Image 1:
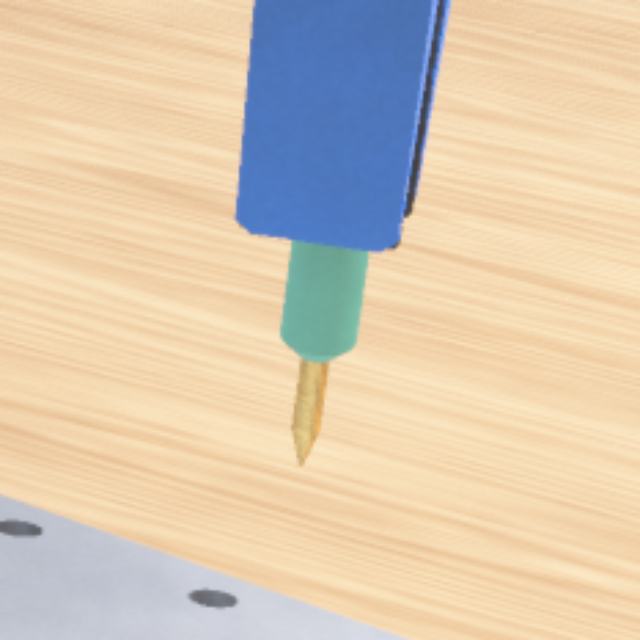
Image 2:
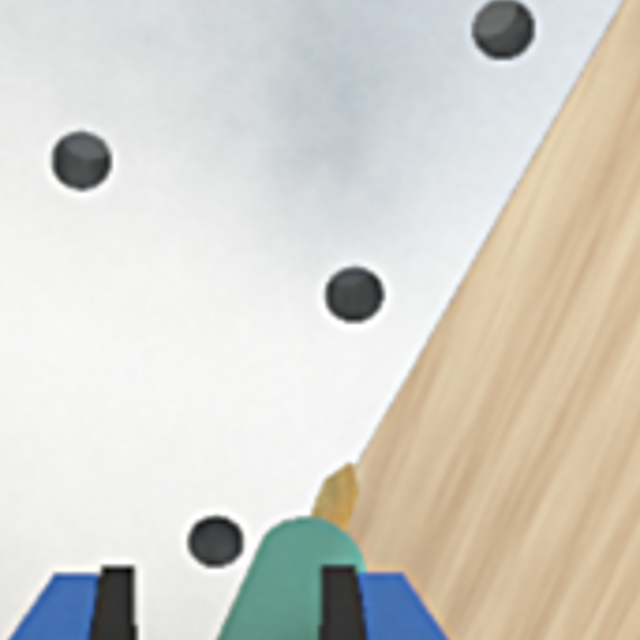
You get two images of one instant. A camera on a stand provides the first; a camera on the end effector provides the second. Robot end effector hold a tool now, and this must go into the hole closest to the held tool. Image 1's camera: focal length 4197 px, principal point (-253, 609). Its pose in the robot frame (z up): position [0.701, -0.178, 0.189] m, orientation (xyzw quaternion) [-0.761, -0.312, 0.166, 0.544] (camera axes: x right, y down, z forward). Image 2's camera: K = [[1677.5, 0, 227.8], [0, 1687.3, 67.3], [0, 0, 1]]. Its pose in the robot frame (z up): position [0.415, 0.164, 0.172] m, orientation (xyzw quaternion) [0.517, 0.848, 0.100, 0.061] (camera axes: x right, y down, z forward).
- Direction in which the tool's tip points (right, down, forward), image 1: [-0.04, 0.82, 0.57]
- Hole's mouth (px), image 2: (354, 295)
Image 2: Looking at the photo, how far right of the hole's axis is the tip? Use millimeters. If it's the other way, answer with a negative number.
-3
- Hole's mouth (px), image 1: (213, 598)
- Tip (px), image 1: (300, 465)
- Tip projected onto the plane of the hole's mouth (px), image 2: (336, 374)
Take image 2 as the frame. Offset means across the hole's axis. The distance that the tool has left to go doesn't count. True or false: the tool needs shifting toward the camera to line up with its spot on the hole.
True
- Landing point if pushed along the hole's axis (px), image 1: (279, 614)
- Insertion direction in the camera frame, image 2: [0.00, -0.23, 0.97]
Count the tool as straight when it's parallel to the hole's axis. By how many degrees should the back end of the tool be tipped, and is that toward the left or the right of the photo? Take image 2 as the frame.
14°, toward the right.
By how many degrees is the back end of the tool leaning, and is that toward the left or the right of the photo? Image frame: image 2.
14°, toward the left.
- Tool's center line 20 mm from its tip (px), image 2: (300, 593)
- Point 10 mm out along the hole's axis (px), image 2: (363, 338)
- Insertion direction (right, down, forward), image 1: [-0.09, 0.93, 0.35]
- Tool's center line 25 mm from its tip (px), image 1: (327, 268)
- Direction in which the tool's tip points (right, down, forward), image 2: [0.24, -0.24, 0.94]
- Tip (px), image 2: (349, 463)
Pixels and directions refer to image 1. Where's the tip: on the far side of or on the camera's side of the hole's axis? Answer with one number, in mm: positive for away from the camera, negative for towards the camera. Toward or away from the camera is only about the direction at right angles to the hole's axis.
-2
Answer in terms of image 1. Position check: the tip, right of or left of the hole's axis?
Right
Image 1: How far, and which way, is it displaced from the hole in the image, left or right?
8 mm right
